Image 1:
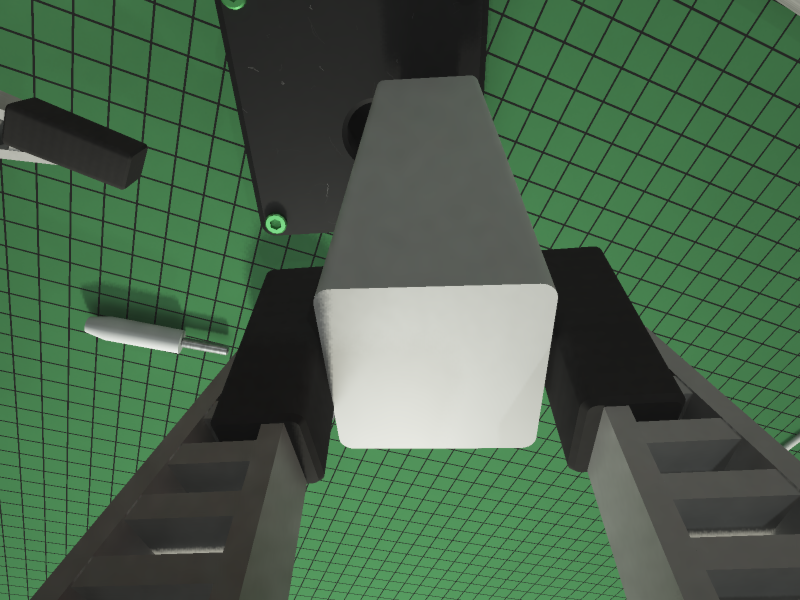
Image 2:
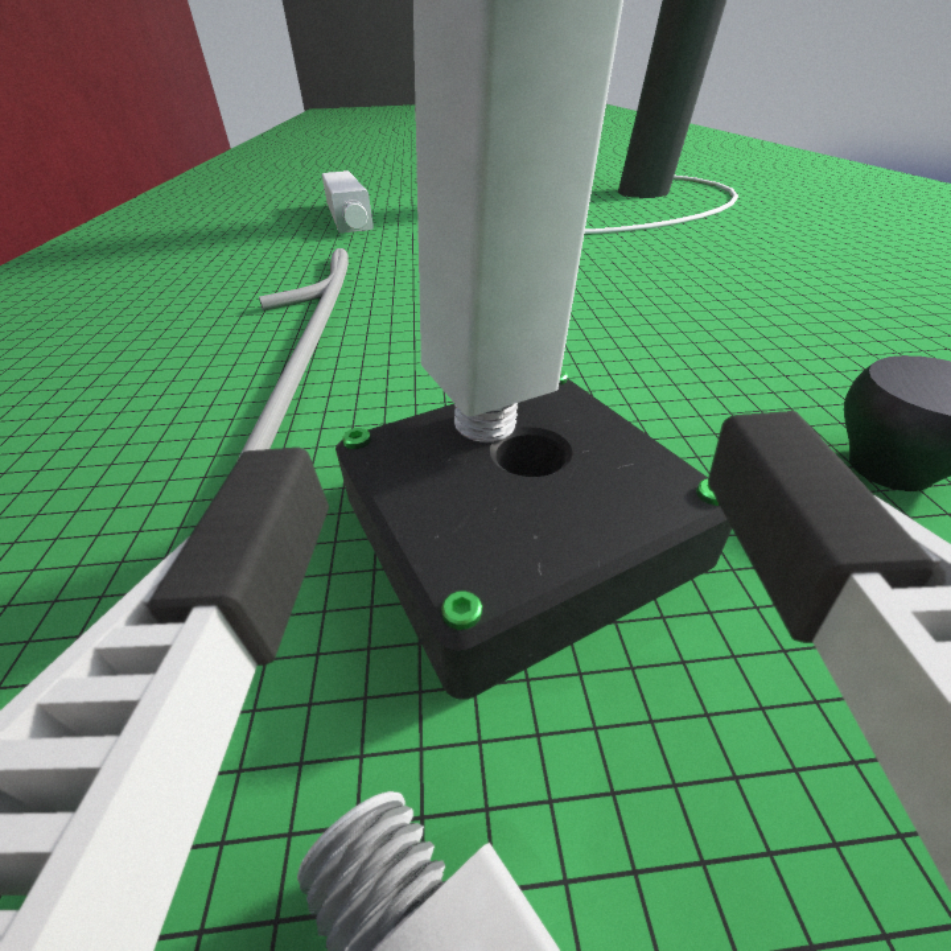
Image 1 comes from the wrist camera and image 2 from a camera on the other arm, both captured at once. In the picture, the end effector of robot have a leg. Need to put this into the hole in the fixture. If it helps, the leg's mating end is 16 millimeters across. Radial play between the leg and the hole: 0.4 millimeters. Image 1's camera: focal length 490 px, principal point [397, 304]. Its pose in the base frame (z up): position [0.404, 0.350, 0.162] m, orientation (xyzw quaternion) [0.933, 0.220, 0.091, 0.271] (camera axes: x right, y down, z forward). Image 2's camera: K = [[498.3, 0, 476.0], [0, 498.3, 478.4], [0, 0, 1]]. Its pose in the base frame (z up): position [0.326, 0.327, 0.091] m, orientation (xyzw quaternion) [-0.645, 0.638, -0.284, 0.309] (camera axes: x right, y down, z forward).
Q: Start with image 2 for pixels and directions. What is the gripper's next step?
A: Swing the leg's rear end 4.3° left and 3.6° farther from the camera, pivoting on its tip. Move the leg 11.5 mm right and 9.9 mm closer to the camera. Then push it straight in.
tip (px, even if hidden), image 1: [427, 115]
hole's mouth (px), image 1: [376, 134]
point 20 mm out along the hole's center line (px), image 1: [377, 155]
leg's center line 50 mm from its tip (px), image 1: [429, 182]
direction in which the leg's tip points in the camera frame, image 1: [0.04, -0.58, 0.82]
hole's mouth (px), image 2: [530, 450]
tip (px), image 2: [484, 423]
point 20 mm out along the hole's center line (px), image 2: [534, 375]
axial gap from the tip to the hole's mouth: 0.8 mm
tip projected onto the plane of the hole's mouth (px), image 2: [484, 426]
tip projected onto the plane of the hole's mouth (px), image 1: [427, 114]
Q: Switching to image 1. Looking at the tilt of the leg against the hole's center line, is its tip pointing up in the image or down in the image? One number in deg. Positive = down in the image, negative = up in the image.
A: -2.0
